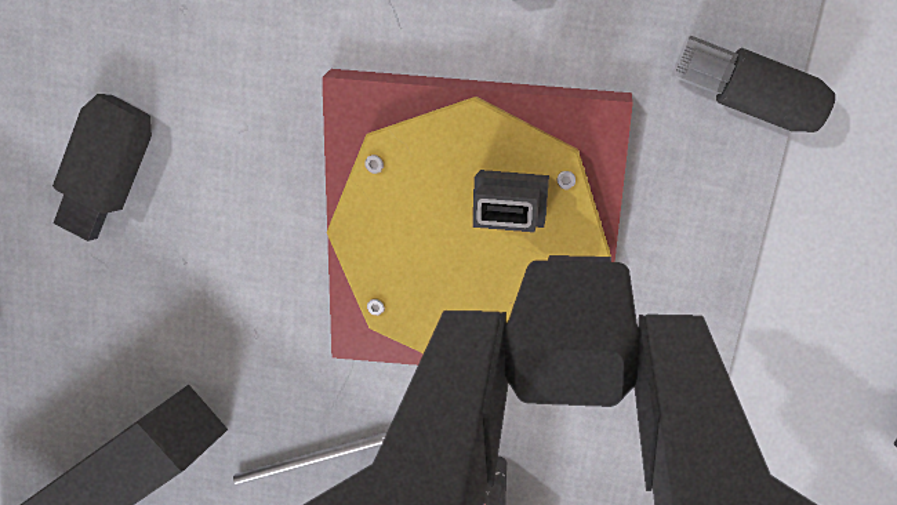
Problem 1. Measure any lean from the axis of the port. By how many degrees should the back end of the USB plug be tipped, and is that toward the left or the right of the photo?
2°, toward the right.
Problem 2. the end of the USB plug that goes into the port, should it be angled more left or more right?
left
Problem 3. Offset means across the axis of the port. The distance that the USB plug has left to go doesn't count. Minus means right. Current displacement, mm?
-19.5 mm
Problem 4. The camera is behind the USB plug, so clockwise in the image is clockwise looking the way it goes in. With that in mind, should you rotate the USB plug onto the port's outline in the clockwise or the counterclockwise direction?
Rotate it in the clockwise direction.
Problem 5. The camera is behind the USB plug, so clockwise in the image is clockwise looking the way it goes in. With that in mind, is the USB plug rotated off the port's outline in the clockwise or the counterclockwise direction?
It's rotated off in the counterclockwise direction.
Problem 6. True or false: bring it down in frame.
True
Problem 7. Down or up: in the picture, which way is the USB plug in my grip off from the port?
up
